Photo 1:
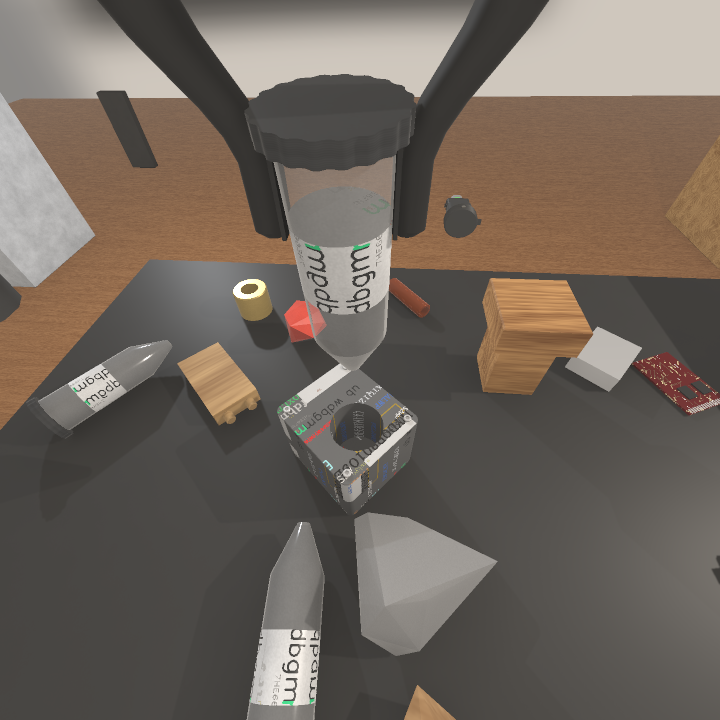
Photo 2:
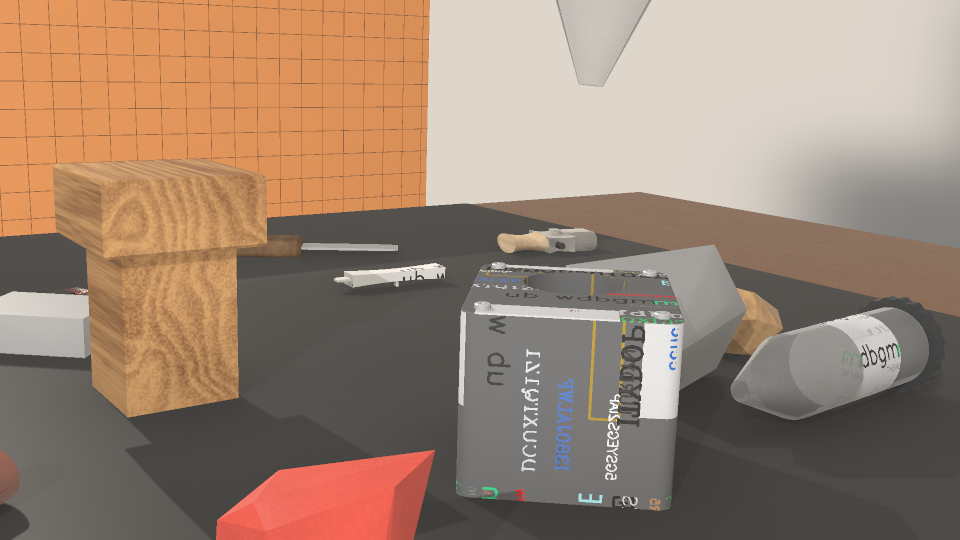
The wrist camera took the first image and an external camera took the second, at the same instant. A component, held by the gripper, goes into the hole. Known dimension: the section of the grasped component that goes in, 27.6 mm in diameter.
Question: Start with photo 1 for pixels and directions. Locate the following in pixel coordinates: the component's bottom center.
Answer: [352, 364]

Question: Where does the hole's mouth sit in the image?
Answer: [356, 425]

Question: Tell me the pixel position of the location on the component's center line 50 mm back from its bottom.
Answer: [345, 274]

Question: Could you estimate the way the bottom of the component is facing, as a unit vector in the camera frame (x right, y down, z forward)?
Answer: [0.03, 0.57, 0.82]

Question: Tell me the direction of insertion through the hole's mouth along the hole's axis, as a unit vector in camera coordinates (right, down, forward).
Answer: [0.02, 0.65, 0.76]

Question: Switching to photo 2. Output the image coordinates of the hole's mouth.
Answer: [575, 283]

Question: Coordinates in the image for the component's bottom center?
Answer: [590, 85]

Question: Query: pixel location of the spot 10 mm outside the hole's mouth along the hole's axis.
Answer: [577, 249]

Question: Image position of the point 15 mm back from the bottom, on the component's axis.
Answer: [597, 31]

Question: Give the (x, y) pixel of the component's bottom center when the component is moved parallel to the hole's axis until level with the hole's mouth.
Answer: [580, 282]

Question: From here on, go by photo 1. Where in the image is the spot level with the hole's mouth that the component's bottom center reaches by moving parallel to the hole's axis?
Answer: [356, 429]

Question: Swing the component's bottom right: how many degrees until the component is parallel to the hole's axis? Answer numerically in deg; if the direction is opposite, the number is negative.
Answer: -1

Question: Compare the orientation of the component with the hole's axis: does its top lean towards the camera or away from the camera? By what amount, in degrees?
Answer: towards, 6 degrees

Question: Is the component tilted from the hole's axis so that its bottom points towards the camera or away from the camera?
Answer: away

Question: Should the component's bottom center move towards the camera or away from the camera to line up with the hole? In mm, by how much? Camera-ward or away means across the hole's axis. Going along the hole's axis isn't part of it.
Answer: away, 2.1 mm

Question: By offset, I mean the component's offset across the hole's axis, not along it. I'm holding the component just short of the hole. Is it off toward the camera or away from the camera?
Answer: It's off toward the camera.
